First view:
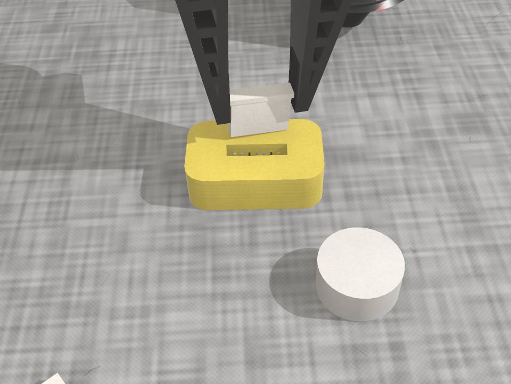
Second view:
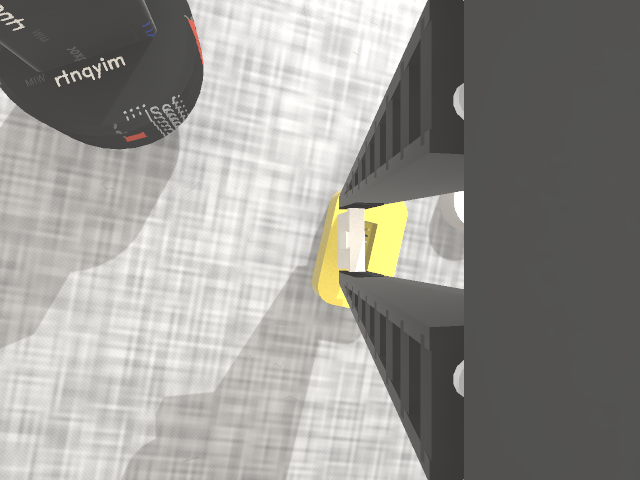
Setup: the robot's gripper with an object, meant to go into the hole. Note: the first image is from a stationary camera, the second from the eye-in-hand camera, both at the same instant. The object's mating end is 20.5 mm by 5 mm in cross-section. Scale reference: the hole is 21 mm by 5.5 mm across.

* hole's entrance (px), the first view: (256, 149)
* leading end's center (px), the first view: (258, 129)
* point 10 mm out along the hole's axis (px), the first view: (255, 128)
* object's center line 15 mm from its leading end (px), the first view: (259, 96)
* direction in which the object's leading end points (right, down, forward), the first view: [-0.04, 0.64, 0.77]
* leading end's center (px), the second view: (343, 241)
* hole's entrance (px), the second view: (365, 248)
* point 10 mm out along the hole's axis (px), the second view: (373, 249)
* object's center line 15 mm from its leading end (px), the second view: (355, 240)
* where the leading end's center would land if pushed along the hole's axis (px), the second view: (342, 241)
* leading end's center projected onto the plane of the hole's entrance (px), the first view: (258, 130)

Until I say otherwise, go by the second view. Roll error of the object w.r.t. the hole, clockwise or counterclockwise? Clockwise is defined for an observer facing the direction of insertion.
counterclockwise

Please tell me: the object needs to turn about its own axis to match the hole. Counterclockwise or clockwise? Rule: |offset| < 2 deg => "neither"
clockwise

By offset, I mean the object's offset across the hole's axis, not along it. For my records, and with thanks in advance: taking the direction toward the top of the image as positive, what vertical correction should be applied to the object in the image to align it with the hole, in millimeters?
-1.4 mm

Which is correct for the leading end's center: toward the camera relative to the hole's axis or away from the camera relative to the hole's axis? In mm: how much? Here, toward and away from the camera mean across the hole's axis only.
toward, 9.4 mm

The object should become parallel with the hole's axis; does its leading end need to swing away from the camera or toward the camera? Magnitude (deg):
away, 2 deg

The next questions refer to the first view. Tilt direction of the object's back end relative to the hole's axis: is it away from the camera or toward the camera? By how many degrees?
toward, 2 deg

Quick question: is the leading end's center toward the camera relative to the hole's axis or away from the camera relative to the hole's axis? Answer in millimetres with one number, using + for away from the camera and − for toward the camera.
9.5

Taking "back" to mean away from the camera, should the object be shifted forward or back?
forward
